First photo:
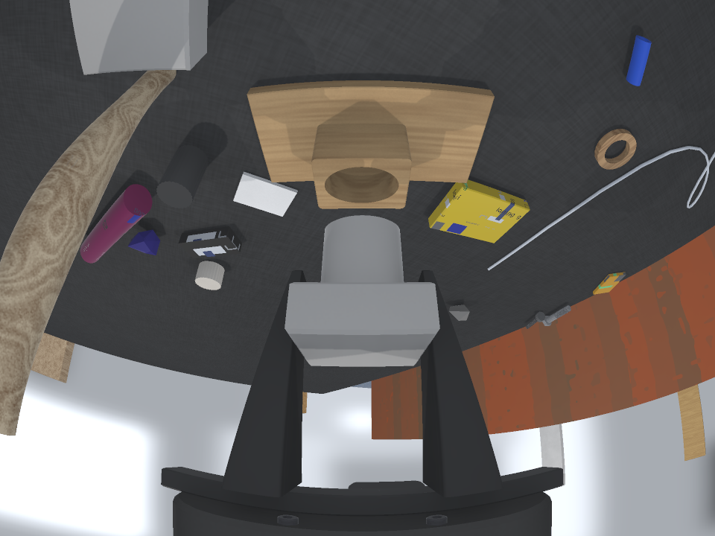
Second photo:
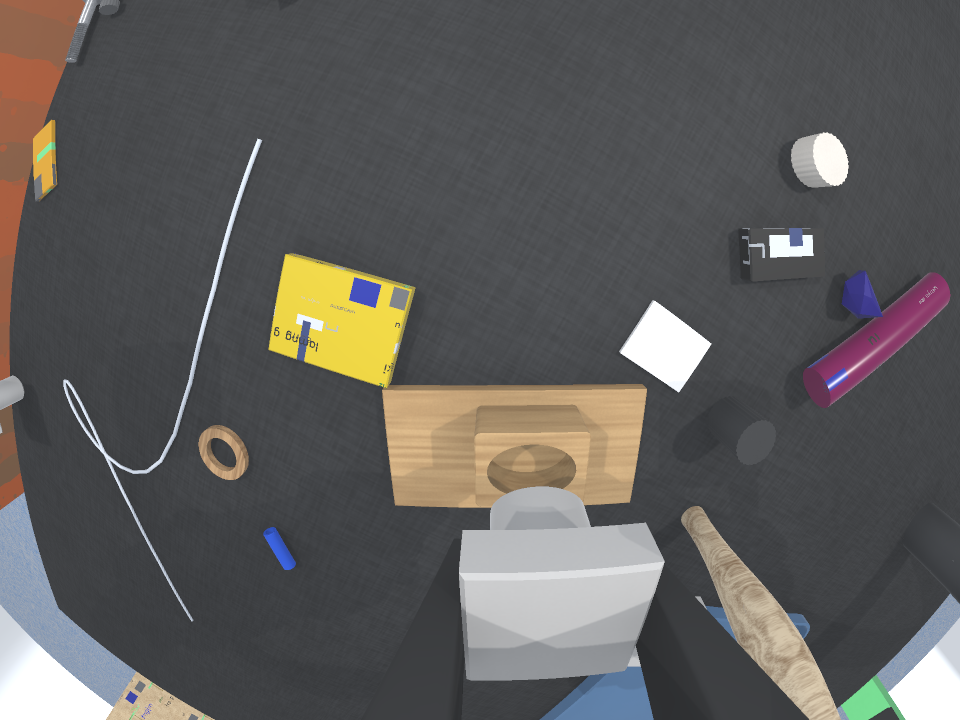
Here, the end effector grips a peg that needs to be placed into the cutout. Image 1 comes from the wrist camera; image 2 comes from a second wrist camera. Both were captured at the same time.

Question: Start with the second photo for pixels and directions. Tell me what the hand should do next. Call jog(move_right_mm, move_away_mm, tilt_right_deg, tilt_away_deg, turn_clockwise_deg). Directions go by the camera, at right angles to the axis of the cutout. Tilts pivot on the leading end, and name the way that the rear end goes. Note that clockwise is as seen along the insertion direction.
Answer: jog(0.2, 0.2, 0, 0, 0)
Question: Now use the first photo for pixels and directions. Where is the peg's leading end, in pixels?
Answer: (362, 229)
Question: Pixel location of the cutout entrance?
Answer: (361, 185)
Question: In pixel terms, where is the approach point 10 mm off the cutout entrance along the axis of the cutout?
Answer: (361, 204)
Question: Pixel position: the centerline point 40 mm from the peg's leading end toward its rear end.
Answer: (362, 335)
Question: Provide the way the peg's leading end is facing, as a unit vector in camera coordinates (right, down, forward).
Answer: [0.00, -0.87, 0.50]
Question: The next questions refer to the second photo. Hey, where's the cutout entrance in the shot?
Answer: (531, 472)
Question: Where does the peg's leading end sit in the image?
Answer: (537, 509)
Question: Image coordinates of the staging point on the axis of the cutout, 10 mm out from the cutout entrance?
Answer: (534, 488)
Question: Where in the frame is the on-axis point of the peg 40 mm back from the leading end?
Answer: (553, 615)
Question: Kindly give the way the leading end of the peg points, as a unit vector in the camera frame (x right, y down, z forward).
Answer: [0.01, -0.29, 0.96]
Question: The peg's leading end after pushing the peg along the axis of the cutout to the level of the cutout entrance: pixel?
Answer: (531, 471)
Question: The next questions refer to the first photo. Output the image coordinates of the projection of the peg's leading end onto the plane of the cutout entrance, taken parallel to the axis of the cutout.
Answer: (362, 186)
